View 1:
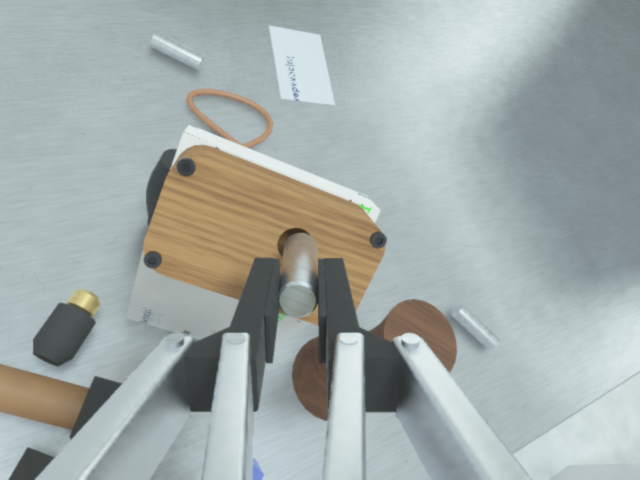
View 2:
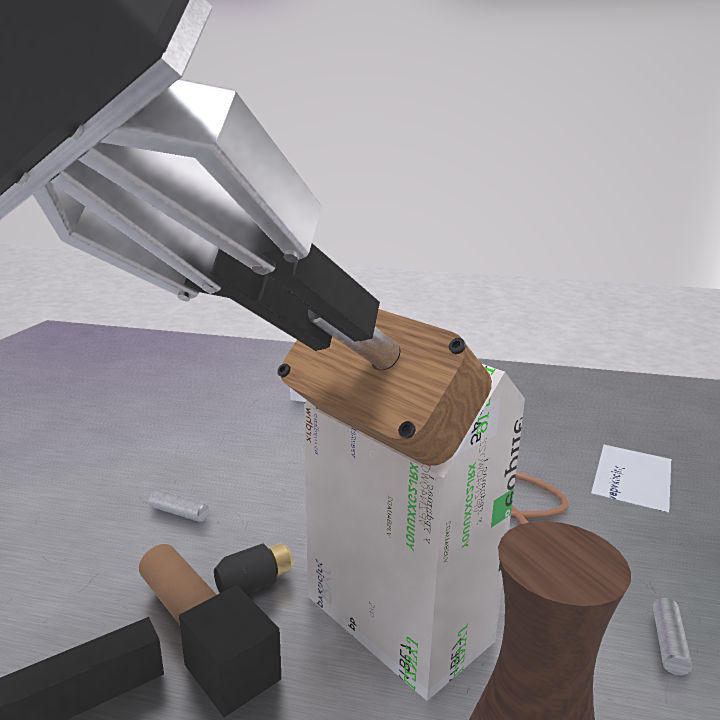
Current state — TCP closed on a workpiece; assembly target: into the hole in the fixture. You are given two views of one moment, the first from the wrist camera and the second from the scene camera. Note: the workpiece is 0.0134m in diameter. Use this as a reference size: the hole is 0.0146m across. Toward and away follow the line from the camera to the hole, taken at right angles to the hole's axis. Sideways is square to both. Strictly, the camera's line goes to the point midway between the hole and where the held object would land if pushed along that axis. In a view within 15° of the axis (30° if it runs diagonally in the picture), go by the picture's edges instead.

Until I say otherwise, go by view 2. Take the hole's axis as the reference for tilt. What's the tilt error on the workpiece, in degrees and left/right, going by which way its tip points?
7° right

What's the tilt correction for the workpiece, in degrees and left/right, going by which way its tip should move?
7° left

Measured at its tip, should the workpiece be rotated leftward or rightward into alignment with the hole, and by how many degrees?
Leftward, 7°

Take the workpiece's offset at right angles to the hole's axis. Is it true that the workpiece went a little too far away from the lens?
No

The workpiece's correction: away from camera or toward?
Away from the camera.

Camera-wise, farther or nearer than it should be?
Nearer

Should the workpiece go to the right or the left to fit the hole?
It should go to the left.
